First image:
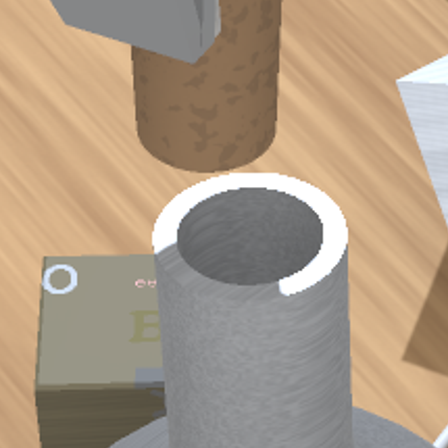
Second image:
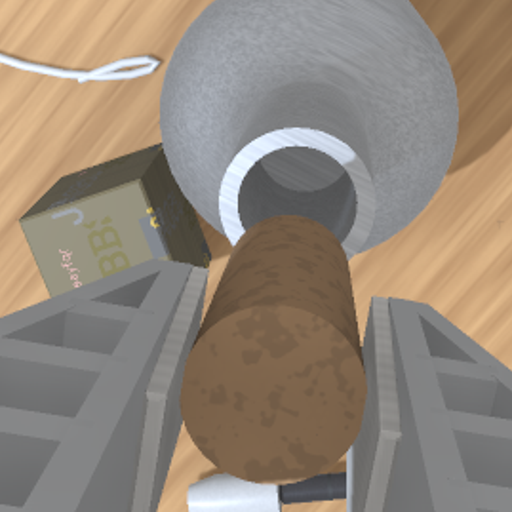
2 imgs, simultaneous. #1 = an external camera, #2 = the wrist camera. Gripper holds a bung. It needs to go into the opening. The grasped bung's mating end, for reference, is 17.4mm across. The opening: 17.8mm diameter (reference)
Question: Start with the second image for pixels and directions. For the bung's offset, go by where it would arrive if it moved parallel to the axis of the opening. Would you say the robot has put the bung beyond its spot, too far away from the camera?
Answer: Yes
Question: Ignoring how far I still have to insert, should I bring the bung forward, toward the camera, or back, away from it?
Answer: I should bring it forward.
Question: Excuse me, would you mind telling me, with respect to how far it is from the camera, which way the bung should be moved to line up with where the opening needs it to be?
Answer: Nearer the camera
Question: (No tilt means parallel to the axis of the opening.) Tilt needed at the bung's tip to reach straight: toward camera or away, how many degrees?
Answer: Toward, 3°
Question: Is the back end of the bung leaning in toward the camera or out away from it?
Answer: toward
